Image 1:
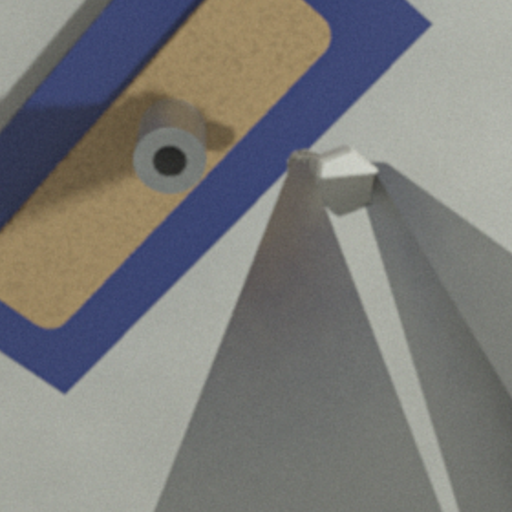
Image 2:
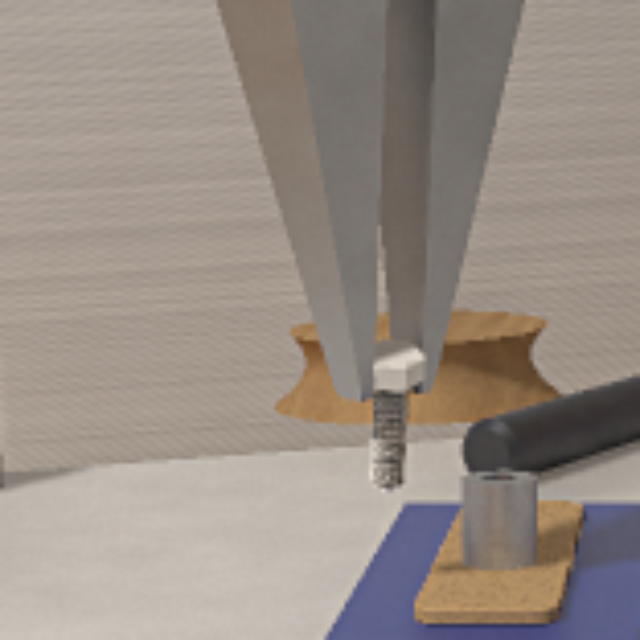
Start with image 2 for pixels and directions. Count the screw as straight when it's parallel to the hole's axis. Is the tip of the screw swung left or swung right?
It's swung left.
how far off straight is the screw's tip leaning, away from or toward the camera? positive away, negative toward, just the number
+20°
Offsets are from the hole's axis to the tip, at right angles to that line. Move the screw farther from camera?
Yes
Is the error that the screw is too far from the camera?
No
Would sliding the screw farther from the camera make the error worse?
No
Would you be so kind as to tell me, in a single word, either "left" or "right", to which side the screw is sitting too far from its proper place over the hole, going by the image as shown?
left
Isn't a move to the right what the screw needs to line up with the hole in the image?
Yes
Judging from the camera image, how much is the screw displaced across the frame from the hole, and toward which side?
20 mm toward the left
